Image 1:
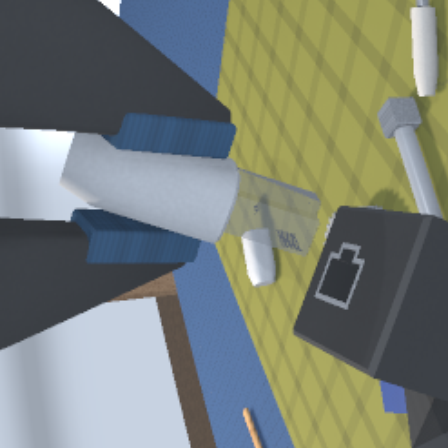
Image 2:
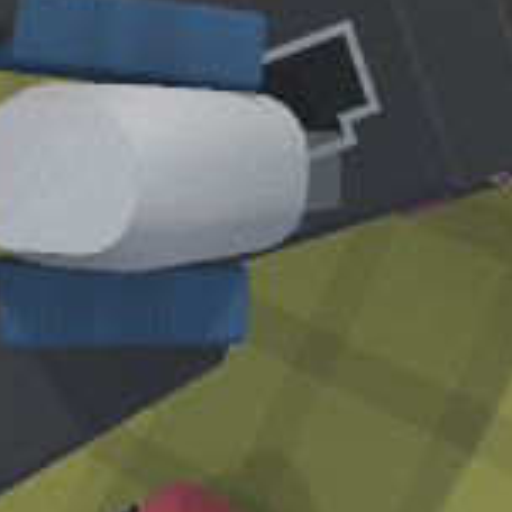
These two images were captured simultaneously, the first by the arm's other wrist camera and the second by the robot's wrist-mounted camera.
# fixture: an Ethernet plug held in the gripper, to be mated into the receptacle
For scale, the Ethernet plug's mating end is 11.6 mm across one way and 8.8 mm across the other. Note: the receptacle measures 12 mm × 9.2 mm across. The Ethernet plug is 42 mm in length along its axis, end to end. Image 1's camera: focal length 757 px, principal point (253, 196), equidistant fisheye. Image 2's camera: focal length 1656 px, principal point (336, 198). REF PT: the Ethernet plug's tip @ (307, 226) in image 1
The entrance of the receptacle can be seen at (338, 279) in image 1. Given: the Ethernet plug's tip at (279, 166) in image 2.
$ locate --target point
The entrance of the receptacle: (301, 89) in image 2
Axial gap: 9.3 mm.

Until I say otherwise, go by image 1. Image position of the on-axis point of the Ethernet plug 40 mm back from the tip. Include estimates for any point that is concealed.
(83, 156)

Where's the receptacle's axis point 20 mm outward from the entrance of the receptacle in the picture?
(238, 240)

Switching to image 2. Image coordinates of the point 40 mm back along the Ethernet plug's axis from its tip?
(65, 177)

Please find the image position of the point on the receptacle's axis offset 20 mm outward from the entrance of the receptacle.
(204, 107)

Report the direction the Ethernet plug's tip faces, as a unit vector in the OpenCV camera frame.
[0.32, -0.04, 0.95]

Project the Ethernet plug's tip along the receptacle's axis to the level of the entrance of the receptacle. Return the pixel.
(320, 155)

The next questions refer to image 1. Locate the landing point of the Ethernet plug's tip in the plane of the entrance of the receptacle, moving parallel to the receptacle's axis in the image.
(352, 245)

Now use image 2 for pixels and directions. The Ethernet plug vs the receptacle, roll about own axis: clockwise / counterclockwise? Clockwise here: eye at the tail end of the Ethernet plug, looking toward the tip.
clockwise

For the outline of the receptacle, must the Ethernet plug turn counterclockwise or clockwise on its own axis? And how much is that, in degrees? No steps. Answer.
counterclockwise, 20 deg

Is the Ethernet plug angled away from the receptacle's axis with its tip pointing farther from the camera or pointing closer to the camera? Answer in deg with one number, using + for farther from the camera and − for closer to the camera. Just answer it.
5

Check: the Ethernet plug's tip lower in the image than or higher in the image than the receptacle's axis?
lower

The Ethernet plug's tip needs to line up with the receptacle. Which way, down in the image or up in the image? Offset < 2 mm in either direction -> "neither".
up

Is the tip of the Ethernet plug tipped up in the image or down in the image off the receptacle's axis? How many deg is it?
down, 5 deg

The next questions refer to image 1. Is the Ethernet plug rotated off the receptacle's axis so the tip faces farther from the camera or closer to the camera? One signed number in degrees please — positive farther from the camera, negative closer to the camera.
-5

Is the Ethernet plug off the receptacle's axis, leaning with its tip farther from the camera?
no
